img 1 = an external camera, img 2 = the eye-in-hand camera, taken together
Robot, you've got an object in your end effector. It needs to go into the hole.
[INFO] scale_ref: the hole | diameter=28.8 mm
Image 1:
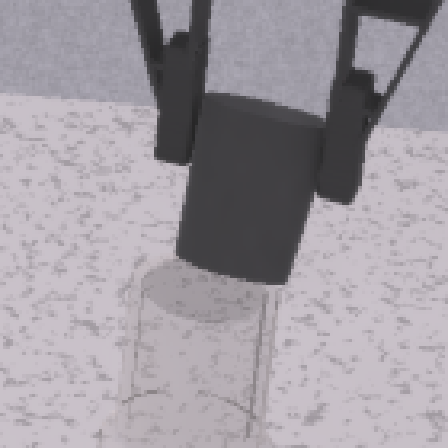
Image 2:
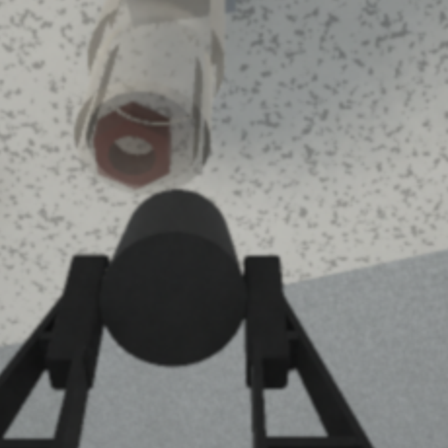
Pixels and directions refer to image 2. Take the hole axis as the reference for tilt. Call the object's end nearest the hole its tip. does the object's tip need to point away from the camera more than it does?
no
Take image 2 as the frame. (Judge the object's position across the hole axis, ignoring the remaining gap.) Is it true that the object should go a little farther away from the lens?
No
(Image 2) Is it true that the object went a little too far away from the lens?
Yes
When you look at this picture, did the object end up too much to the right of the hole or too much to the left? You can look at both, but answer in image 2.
right
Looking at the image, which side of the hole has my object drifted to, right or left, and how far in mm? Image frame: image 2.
Right, 12 mm
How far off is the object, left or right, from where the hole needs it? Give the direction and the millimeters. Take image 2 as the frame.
12 mm right
